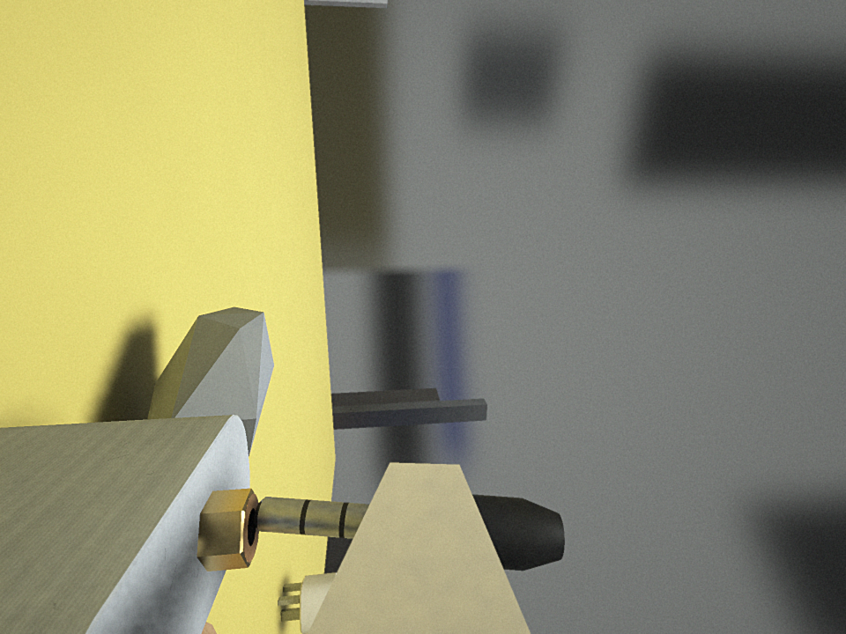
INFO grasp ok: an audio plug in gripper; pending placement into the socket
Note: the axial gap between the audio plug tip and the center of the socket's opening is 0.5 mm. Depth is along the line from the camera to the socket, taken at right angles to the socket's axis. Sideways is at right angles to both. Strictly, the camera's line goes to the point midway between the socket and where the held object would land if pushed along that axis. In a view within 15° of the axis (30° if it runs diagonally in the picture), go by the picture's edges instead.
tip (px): (258, 513)
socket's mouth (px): (251, 526)
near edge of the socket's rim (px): (247, 527)
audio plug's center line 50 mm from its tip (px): (513, 532)
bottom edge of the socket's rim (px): (250, 546)
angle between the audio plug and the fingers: 89°
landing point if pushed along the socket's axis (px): (255, 513)
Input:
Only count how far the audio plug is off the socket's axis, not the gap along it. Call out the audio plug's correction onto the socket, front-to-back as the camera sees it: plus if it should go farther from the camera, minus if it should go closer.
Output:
-2.5 mm
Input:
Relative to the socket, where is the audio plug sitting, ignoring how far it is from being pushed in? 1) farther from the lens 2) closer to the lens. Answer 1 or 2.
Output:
1
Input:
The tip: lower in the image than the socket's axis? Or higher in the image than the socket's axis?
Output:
higher
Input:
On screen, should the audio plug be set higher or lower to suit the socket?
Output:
lower
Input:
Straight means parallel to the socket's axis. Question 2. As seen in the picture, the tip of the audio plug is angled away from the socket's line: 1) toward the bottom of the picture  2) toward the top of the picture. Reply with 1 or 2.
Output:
2
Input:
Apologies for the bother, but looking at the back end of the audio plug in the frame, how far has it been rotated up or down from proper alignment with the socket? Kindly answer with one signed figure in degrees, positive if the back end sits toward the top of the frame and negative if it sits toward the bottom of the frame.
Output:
-8°
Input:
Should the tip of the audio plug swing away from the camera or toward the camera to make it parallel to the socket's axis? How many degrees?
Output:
toward, 5°
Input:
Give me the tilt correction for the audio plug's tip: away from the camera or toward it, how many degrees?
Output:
Toward the camera, 5°
